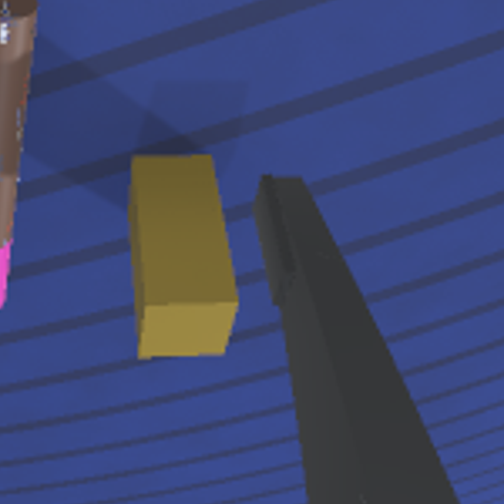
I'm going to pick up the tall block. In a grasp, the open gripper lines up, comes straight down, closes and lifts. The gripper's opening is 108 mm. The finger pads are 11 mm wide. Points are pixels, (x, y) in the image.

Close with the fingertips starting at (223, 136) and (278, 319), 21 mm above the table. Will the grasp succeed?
No.
